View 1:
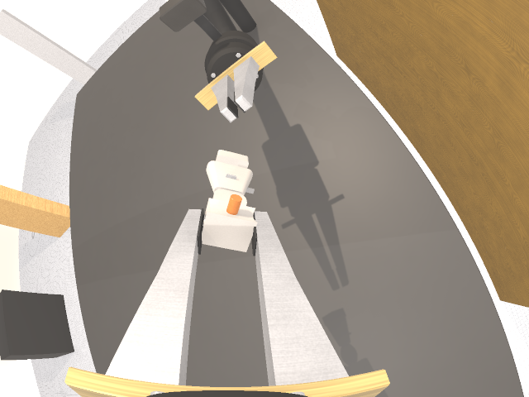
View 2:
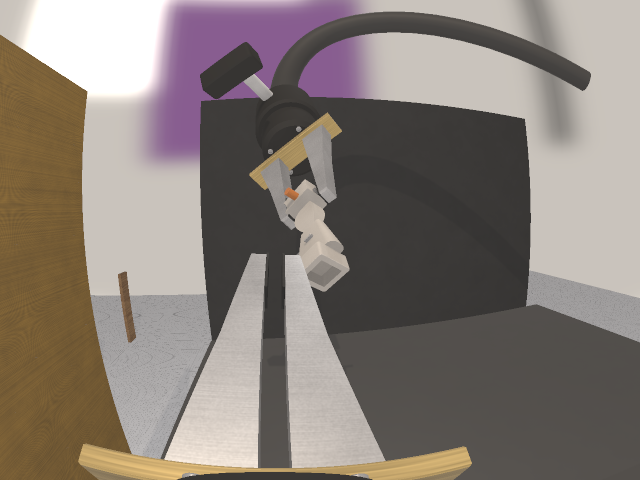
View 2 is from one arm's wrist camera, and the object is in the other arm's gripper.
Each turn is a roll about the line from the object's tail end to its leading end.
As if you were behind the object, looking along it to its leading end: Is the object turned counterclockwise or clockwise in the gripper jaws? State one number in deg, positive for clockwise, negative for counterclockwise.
+12

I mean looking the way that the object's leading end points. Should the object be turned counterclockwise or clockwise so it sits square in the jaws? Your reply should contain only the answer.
Counterclockwise

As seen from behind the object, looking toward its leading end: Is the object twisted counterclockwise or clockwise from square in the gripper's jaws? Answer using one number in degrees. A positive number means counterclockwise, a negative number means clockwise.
-12

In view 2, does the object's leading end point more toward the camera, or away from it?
Toward

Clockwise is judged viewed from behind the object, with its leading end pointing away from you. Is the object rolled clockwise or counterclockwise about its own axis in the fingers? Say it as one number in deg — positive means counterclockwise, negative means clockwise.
-12
